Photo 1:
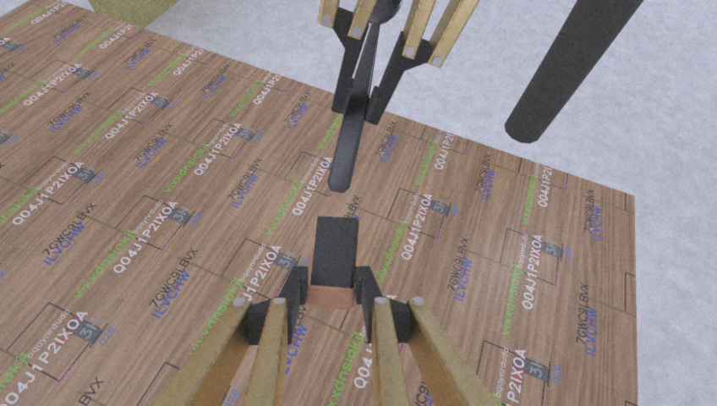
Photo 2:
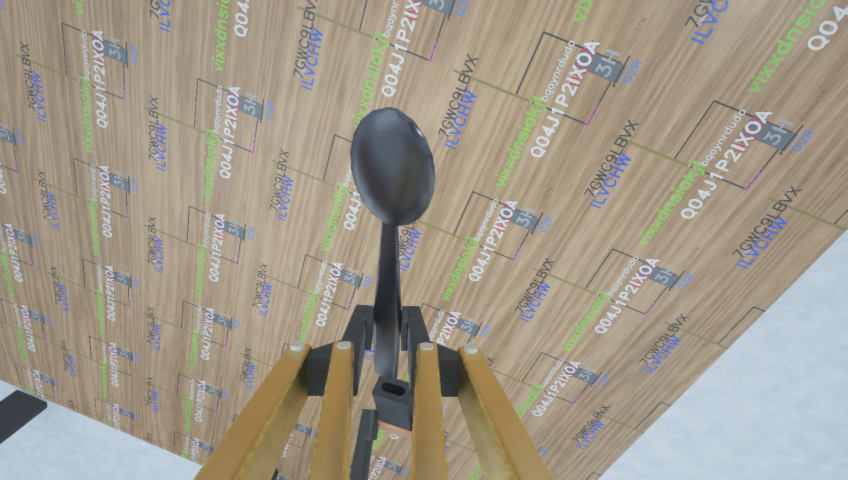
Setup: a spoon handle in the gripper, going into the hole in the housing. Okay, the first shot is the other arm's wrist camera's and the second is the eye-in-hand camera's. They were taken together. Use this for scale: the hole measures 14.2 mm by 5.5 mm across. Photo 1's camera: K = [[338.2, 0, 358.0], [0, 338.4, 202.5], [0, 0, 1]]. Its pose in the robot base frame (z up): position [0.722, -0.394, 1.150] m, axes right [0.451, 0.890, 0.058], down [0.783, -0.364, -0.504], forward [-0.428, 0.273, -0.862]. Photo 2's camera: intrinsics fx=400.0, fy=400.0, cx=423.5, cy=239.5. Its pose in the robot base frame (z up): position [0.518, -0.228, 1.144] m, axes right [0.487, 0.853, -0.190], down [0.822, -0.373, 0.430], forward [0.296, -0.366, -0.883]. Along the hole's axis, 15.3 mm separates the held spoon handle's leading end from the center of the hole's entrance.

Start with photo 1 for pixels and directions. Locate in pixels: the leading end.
(337, 191)

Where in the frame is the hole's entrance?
(338, 219)

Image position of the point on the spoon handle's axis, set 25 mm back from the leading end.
(346, 150)

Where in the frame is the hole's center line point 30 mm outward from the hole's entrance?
(343, 167)

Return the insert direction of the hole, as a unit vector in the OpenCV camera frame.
[-0.08, 0.97, -0.23]

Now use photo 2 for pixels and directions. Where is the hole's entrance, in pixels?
(393, 388)

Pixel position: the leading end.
(385, 375)

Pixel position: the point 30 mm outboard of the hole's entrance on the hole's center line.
(387, 361)

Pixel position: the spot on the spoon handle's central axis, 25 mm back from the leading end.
(386, 351)

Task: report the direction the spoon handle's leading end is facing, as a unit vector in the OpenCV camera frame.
[-0.08, 0.70, 0.71]

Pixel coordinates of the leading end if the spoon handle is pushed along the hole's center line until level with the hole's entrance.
(388, 389)

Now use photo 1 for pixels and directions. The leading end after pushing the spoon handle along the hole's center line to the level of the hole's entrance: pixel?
(334, 218)

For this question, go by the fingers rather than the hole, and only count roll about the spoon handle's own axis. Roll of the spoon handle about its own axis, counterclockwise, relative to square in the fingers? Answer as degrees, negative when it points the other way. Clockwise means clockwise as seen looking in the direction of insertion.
-22

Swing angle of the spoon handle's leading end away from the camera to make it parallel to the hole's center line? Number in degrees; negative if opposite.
-1

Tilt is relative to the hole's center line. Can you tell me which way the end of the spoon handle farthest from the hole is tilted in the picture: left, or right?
Right

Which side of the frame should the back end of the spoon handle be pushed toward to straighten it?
Left

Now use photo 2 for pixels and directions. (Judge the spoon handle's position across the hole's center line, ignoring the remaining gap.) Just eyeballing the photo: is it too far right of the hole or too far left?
It's too far left.

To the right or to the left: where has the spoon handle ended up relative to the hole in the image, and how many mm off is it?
To the left, 2 mm
